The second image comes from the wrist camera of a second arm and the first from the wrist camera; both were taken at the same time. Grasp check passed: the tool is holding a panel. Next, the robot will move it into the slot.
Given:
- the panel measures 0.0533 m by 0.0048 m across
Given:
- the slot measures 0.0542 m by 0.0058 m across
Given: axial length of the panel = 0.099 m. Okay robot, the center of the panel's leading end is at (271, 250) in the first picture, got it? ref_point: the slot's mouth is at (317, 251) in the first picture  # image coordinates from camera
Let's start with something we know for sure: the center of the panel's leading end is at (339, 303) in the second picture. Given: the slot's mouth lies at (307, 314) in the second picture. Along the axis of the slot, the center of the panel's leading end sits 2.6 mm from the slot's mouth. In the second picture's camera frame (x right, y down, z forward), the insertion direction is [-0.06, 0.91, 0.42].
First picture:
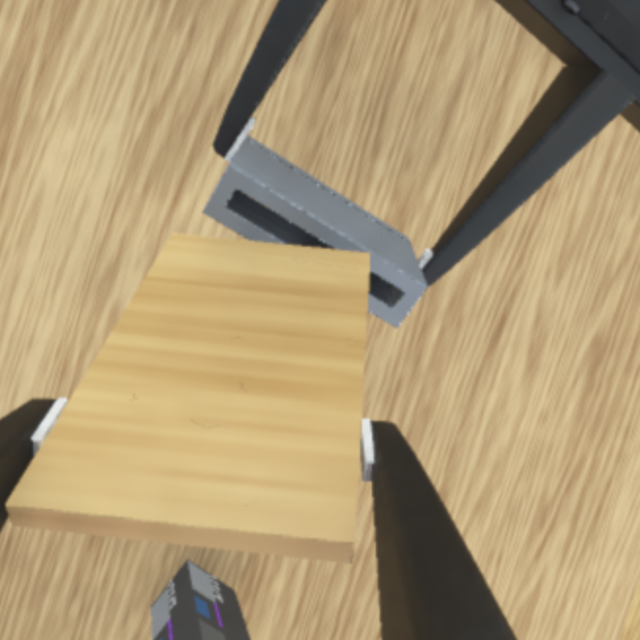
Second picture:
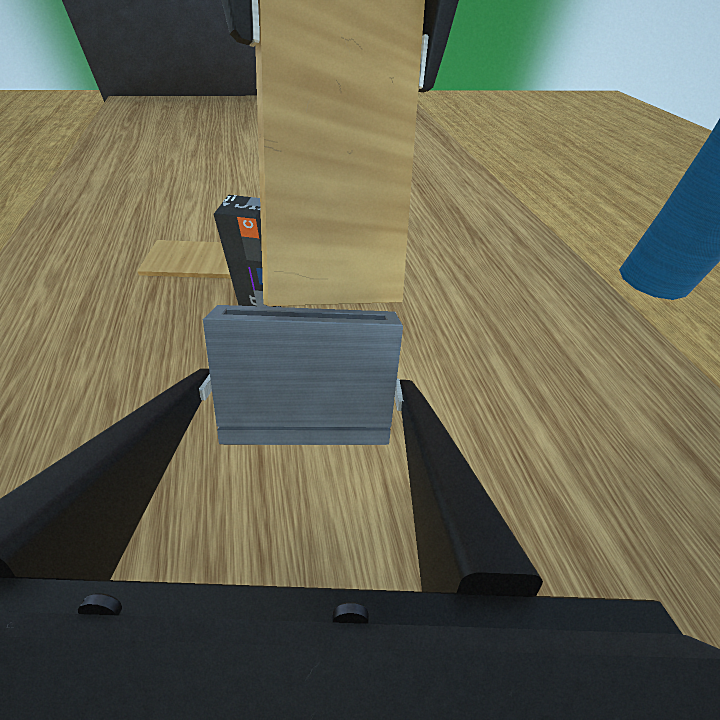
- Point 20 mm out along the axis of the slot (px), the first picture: (317, 275)
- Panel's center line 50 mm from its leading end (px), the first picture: (237, 354)
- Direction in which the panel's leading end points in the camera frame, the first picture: [0.08, -0.58, 0.81]
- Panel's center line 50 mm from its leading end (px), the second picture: (343, 144)
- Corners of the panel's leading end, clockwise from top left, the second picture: (263, 304), (394, 300), (402, 302), (268, 306)
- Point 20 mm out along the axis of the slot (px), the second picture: (306, 253)
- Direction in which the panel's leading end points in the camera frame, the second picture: [-0.04, 0.96, 0.27]
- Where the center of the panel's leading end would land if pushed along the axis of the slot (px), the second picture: (339, 310)
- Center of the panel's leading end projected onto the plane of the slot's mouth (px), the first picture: (271, 247)
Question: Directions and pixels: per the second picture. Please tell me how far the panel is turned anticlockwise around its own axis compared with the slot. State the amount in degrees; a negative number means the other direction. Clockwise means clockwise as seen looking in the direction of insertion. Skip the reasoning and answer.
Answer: 28
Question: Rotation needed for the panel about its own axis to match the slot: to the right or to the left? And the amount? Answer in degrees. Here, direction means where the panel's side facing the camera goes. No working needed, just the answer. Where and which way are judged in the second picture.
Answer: Left, 28 degrees
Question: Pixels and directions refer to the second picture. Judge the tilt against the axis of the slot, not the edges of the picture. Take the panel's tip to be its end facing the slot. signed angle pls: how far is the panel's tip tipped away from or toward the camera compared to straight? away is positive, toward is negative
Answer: -9°
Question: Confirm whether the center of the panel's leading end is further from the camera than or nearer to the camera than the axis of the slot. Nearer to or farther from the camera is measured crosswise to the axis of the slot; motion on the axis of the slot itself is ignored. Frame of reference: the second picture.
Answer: Further
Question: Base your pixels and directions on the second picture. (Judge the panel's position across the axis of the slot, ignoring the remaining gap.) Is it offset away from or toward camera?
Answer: Away
